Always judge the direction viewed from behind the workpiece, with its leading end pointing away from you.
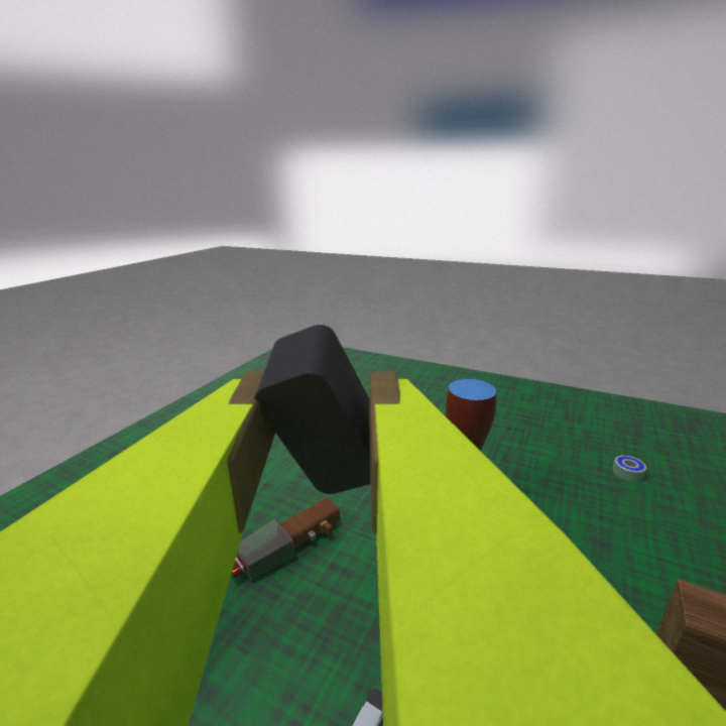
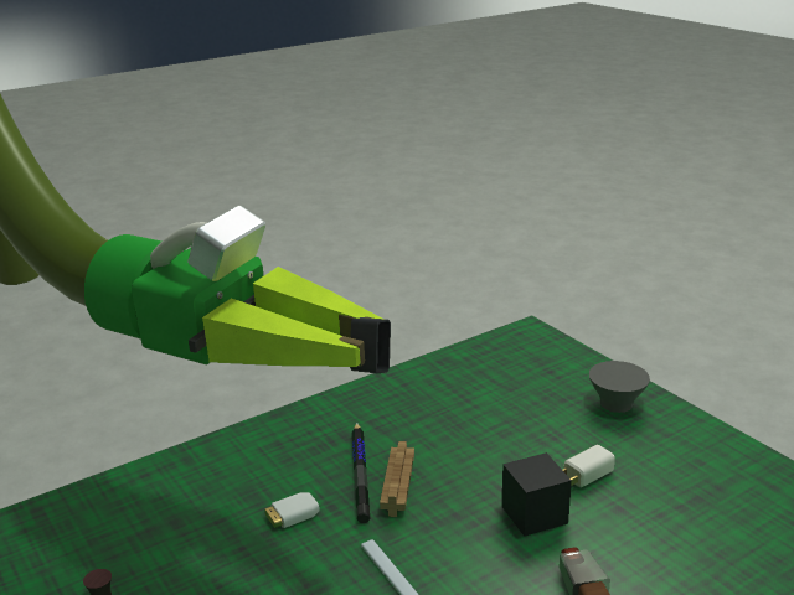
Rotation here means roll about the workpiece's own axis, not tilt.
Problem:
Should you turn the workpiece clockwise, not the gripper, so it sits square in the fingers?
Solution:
yes
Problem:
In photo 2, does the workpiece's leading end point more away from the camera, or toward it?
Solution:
toward
